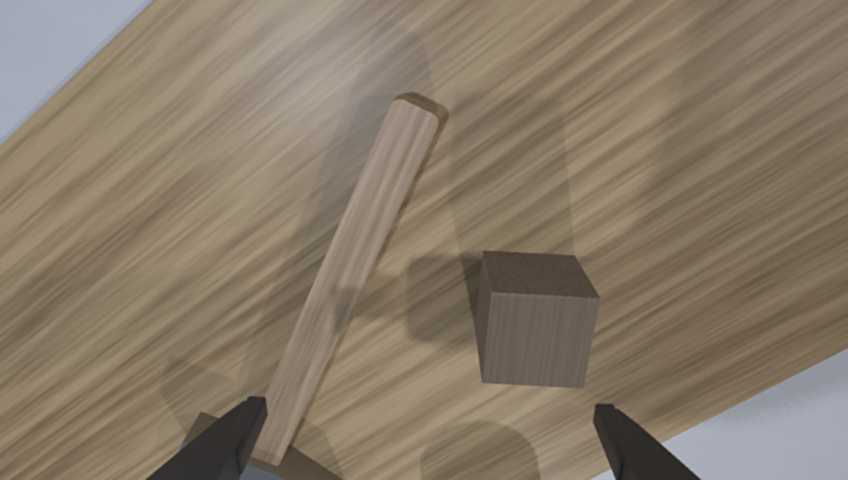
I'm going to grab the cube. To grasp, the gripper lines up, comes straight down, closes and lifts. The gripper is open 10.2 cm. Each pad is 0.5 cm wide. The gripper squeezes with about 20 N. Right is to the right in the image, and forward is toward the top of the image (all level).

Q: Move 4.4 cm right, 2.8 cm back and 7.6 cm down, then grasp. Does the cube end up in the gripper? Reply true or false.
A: true

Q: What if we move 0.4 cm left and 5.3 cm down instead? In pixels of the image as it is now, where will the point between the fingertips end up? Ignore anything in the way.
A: (421, 322)

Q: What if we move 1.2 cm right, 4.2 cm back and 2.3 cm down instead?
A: (462, 460)
